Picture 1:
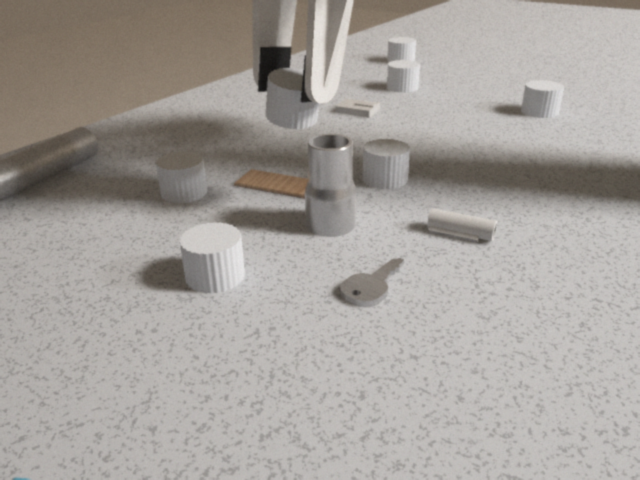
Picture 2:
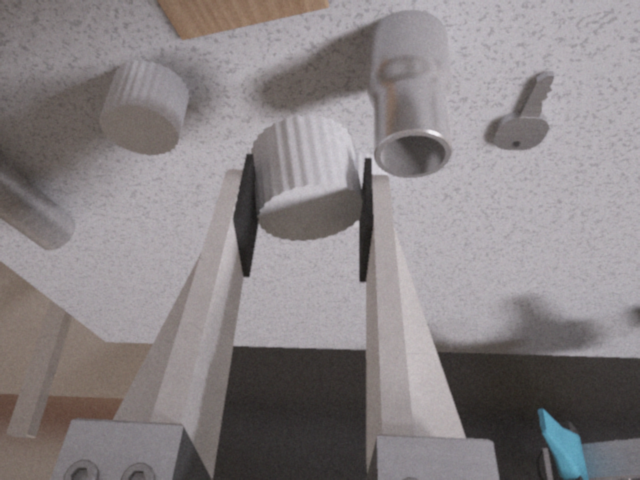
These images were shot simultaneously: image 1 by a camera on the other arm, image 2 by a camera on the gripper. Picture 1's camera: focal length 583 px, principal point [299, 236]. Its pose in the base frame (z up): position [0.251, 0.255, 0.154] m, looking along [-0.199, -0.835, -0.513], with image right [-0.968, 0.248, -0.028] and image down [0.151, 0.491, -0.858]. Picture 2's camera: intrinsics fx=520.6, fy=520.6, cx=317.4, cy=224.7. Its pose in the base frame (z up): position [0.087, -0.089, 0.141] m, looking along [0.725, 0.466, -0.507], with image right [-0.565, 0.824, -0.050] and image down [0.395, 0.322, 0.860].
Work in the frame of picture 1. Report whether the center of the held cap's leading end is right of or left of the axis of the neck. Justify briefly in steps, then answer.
Leading end at [291, 116], neck at [330, 141]
Gap along the axis ≈ 4.4 mm
Pushed straight on, it lands at [291, 124]
Its miss has a component of 38.3 px left
Scale that way ≈ 1.96 px/mm
Offset = 38.3 / 1.96 = 19.5 mm
Answer: left
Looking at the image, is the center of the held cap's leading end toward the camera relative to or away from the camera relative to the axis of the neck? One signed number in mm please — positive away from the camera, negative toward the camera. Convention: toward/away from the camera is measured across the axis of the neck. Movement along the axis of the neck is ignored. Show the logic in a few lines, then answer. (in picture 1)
Picture 1: leading end at [291, 116], neck at [330, 141]
Picture 2: leading end at [301, 149], neck at [412, 156]
Let g be the gap along the axis, d the offset away from picture 1's camera, and s the offset to the right in picture 1
s ≈ -19.6 mm
In picture 1 it looks 13.2 mm out along the axis: 0.93 g + 0.37 d + 0.01 s = 13.2
In picture 2 it looks -4.1 mm out along the axis: 0.79 g - 0.53 d - 0.31 s = -4.1
Solving: g = 4.2 mm, d = 25.5 mm
Answer: 25.5
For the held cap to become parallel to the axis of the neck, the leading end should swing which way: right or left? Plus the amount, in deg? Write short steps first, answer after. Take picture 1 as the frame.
Leading end at [291, 116]
20 mm back along its center line: [295, 80]
If it were straight, that would be at [290, 78]
The difference has a component of 5.2 px right
At about 1.97 px/mm, that's 5.2 / 1.97 = 2.6 mm
Its rear end leans asin(2.6 / 20) = 7° that way, so its leading end points left
Answer: right, 7 degrees
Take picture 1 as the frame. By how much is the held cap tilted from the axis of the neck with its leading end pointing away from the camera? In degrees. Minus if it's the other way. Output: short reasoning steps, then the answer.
Leading end at [291, 116]
20 mm back along its center line: [295, 80]
If it were straight, that would be at [290, 78]
The difference has a component of 1.5 px toward the camera
At about 0.56 px/mm, that's 1.5 / 0.56 = 2.7 mm
Its rear end leans asin(2.7 / 20) = 8° that way, so its leading end points away from the camera
Answer: 8
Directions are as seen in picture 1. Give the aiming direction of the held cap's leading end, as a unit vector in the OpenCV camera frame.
[-0.10, 0.78, 0.62]
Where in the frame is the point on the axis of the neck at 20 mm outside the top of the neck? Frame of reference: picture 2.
[416, 215]
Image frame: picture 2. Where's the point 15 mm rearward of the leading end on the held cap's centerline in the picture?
[308, 195]
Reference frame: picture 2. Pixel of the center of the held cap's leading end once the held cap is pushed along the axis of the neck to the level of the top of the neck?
[302, 137]
